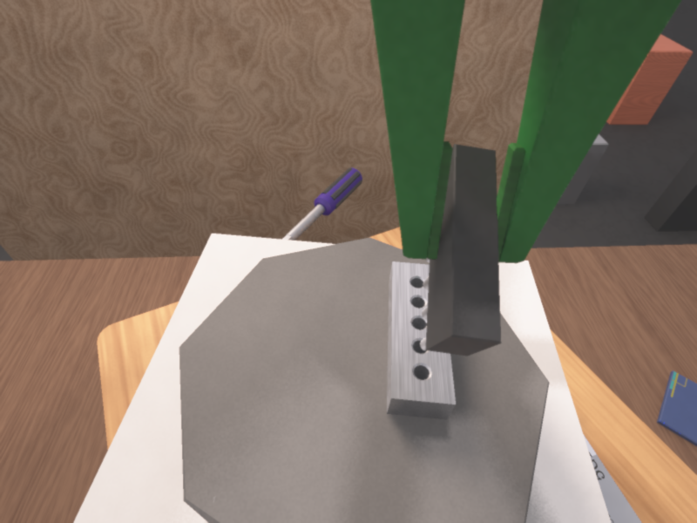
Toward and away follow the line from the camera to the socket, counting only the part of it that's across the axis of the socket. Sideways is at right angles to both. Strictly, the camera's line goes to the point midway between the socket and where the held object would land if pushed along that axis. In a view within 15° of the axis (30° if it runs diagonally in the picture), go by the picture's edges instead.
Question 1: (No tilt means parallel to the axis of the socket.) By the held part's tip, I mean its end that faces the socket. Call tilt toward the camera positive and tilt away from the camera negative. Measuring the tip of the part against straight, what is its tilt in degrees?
-19°

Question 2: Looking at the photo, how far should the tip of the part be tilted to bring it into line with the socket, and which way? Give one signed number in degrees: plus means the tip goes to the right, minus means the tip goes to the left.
10°
